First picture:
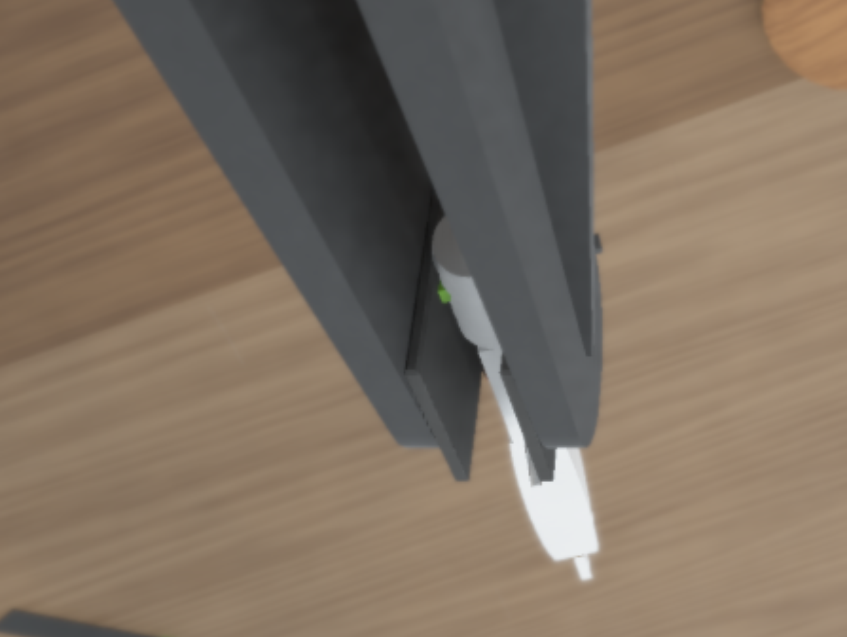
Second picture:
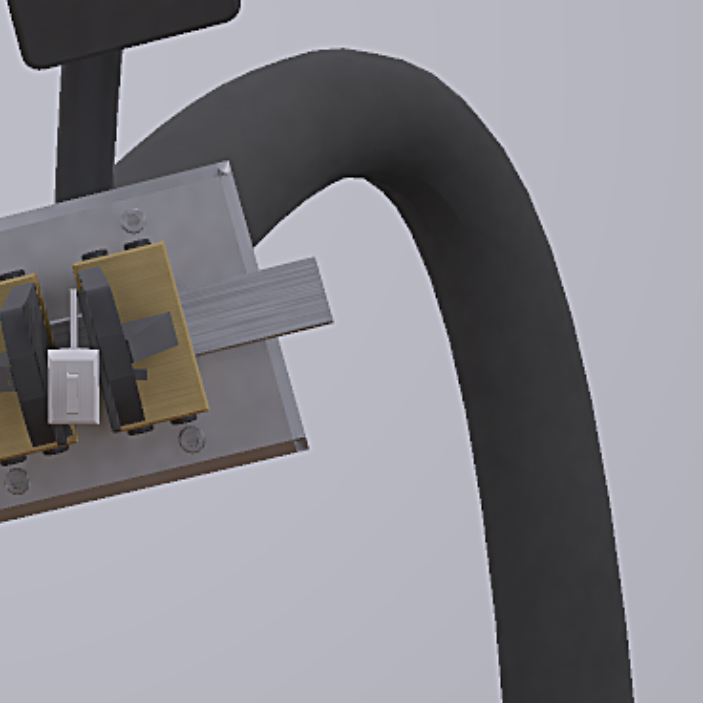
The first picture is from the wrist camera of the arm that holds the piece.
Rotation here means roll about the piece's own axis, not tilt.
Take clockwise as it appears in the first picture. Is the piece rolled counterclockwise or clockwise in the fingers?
counterclockwise
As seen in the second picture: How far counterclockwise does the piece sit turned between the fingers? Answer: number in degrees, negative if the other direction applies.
-14
